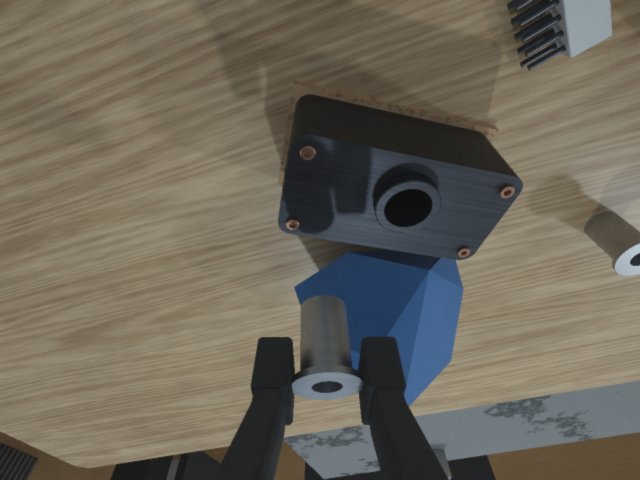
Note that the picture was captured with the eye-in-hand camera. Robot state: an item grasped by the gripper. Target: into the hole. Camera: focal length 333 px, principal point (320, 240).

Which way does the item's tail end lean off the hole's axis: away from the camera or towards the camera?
away

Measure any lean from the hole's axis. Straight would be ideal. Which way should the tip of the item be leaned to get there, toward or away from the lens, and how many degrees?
Away from the lens, 4°

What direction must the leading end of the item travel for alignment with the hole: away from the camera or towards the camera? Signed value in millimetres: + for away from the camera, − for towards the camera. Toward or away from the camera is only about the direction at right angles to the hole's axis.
-21

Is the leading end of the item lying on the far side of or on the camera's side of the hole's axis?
far side

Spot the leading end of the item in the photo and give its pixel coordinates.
(323, 308)

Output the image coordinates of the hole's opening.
(408, 208)

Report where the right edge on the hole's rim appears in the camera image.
(432, 205)

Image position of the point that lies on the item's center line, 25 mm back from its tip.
(327, 382)

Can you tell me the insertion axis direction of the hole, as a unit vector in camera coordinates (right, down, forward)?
[-0.01, -0.68, 0.74]

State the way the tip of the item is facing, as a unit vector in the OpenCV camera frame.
[-0.04, -0.72, 0.69]

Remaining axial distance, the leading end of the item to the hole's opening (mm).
21 mm

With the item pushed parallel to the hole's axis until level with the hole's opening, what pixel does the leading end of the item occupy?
(322, 263)

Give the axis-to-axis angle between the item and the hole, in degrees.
4 degrees
